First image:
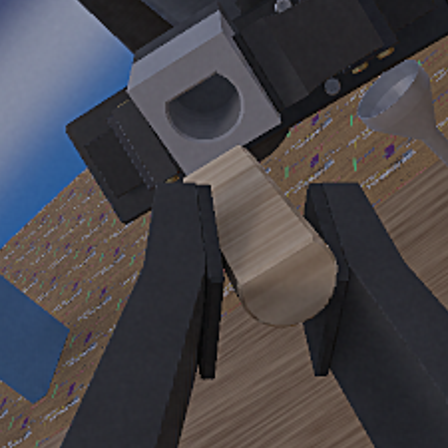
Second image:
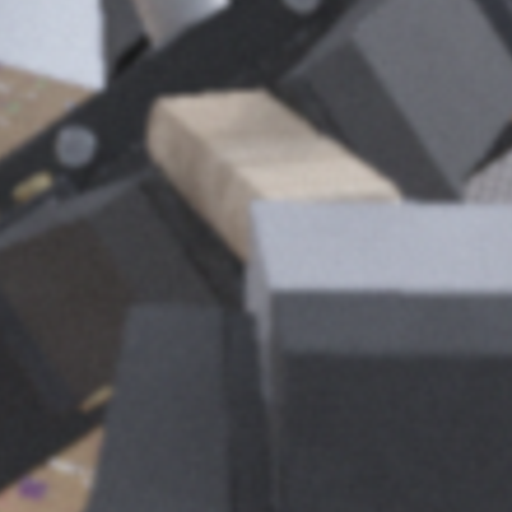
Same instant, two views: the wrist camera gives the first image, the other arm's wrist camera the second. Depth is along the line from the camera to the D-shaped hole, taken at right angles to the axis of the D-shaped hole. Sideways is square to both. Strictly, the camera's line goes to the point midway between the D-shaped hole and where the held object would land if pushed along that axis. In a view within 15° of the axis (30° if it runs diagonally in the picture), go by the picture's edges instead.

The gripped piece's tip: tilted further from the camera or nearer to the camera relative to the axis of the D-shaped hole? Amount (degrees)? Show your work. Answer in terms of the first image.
Tip at [220, 178]
30 mm back along its center line: [276, 263]
If it were straight, that would be at [228, 289]
The difference has a component of 20.6 px nearer to the camera
At about 7.71 px/mm, that's 20.6 / 7.71 = 2.7 mm
Its back end leans asin(2.7 / 30) = 5° that way, so its tip points further from the camera
Answer: 5° further
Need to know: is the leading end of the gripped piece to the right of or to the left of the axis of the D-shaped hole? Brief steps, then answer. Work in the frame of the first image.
Tip at [220, 178], D-shaped hole at [204, 107]
Gap along the axis ≈ 30.5 mm
Pushed straight in, it lands at [215, 106]
Its miss has a component of 11.0 px to the right
Scale that way ≈ 5.76 px/mm
Offset = 11.0 / 5.76 = 1.9 mm
Answer: Right
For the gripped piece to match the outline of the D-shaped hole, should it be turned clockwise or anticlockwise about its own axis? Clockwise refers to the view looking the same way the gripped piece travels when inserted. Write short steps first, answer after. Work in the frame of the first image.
Across its tip, its midline runs from [190, 197] to [251, 160]
Matched to the D-shaped hole, that would run from [191, 199] to [250, 158]
So it's rolled about 4° clockwise
Answer: Anticlockwise
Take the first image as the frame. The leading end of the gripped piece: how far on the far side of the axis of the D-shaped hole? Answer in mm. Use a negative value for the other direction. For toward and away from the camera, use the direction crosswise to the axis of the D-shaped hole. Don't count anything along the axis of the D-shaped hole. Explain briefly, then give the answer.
The first image: tip at [220, 178], D-shaped hole at [204, 107]
The second image: tip at [333, 237], D-shaped hole at [417, 371]
Let g be the gap along the axis, d the offset away from the first image's camera, and s the offset to the right in the first image
s ≈ 1.9 mm
In the first image it looks 10.3 mm out along the axis: 0.34 g + 0.94 d - 0.02 s = 10.3
In the second image it looks 10.9 mm out along the axis: 0.36 g - 0.93 d - 0.09 s = 10.9
Solving: g = 30.6 mm, d = -0.1 mm
Answer: -0.1
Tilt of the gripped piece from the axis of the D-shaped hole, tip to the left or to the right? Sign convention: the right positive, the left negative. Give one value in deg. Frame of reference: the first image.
-11
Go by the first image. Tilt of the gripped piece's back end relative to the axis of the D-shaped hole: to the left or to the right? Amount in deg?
11° right
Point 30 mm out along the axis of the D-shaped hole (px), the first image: [207, 178]
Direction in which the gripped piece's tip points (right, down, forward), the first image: [-0.16, -0.34, 0.93]
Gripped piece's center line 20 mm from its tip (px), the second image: [257, 171]
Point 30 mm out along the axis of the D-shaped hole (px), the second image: [358, 226]
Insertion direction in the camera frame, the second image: [0.03, 0.32, -0.95]
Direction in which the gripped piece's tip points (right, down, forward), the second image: [0.23, 0.30, -0.92]
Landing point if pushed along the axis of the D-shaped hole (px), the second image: [387, 386]
